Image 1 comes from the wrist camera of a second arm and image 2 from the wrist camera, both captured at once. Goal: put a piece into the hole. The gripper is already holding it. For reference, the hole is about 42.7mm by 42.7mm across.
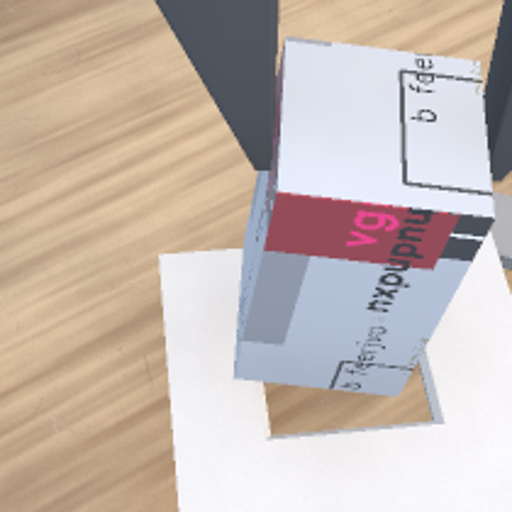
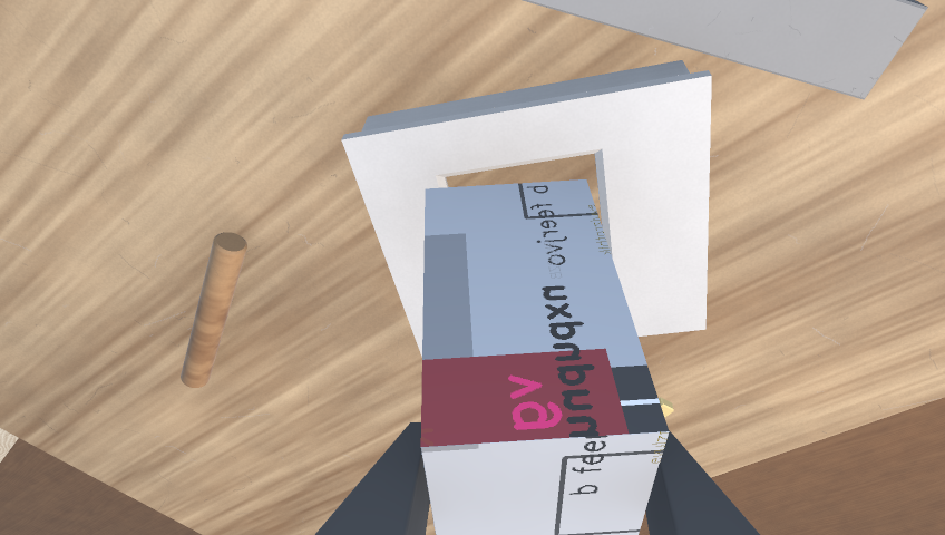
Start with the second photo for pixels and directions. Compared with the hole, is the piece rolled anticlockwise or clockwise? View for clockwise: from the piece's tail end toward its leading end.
Clockwise

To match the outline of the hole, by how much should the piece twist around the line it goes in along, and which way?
Anticlockwise, 10°.

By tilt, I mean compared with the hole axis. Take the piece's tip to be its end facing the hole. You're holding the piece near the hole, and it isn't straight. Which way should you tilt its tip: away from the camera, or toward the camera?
away

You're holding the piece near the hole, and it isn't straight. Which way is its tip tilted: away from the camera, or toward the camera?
toward

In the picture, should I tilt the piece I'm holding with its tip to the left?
No

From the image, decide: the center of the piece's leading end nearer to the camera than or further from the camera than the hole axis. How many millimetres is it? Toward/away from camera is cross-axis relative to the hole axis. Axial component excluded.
3.5 mm nearer
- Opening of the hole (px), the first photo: (339, 354)
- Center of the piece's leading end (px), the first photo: (318, 316)
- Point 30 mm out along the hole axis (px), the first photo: (351, 289)
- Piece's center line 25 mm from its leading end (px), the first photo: (336, 263)
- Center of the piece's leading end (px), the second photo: (506, 245)
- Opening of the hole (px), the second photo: (529, 230)
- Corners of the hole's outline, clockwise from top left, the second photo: (443, 180), (595, 156), (607, 276), (474, 292)
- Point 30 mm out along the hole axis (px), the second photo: (531, 296)
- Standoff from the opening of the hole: 12.5 mm
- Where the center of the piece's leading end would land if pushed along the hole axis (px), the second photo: (506, 220)
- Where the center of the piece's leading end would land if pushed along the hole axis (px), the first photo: (314, 342)
